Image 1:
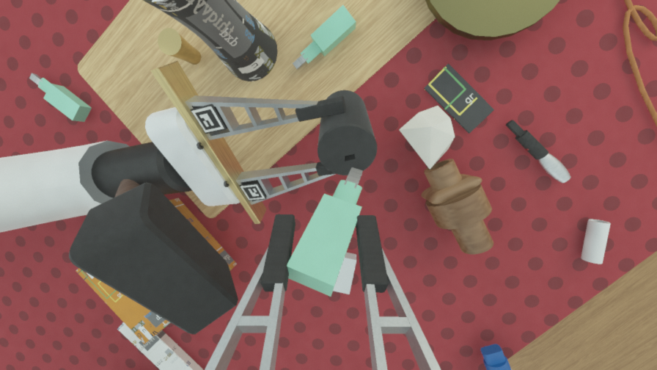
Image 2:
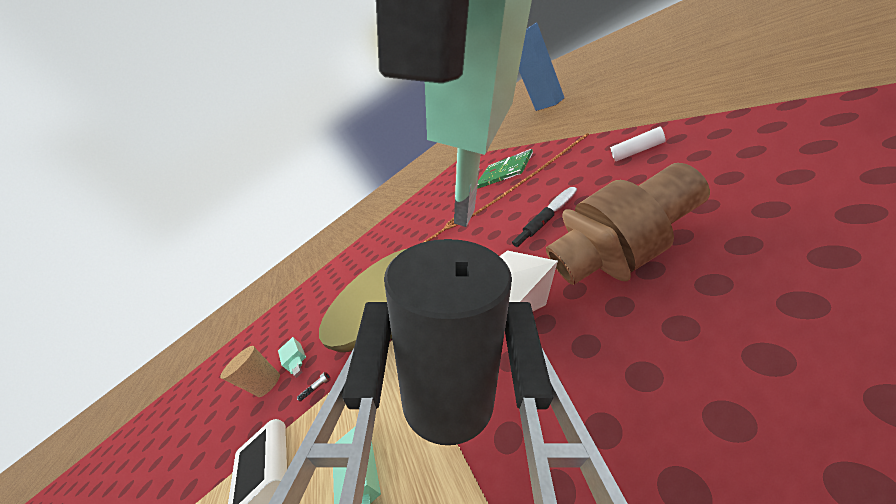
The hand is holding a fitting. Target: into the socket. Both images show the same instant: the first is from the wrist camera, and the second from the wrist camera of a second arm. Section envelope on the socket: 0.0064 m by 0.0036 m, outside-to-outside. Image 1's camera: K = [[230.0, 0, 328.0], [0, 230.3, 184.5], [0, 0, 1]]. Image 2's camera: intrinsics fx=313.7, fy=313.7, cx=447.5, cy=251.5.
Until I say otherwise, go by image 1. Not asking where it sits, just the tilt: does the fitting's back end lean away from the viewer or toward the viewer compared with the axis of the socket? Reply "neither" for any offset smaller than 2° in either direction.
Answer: away

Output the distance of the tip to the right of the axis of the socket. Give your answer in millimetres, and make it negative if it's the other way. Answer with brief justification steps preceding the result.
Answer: Tip at [356, 171], socket at [349, 157]
Gap along the axis ≈ 14.2 mm
Pushed straight in, it lands at [354, 157]
Its miss has a component of 5.3 px to the right
Scale that way ≈ 1.71 px/mm
Offset = 5.3 / 1.71 = 3.1 mm
Final answer: 3.1

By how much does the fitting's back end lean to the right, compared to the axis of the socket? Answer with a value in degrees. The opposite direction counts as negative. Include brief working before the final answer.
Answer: Tip at [356, 171]
50 mm back along its center line: [322, 250]
If it were straight, that would be at [367, 249]
The difference has a component of 45.5 px to the left
At about 2.61 px/mm, that's 45.5 / 2.61 = 17.4 mm
Its back end leans asin(17.4 / 50) = 20° that way, so its tip points to the right
Final answer: -20

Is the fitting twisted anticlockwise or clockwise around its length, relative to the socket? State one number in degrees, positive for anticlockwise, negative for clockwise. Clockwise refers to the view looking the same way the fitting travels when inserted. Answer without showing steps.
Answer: -22

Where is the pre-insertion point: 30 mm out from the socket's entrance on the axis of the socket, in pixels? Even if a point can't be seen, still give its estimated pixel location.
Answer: [352, 190]

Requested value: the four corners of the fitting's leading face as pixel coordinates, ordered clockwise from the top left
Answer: [351, 167], [363, 170], [361, 175], [350, 171]

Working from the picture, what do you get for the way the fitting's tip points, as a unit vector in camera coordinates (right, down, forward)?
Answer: [0.35, -0.66, 0.66]

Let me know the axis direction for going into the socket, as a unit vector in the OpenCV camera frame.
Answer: [0.02, -0.63, 0.78]

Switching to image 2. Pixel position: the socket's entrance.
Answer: [462, 268]

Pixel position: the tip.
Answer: [464, 217]

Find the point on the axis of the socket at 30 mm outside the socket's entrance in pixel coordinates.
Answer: [465, 160]

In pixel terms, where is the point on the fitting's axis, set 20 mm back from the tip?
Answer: [469, 151]

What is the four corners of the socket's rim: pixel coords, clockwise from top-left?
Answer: [455, 262], [467, 262], [469, 276], [455, 276]

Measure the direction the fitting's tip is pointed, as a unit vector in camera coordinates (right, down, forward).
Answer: [-0.02, 0.59, 0.81]

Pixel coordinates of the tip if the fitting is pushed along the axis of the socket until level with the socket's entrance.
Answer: [462, 262]
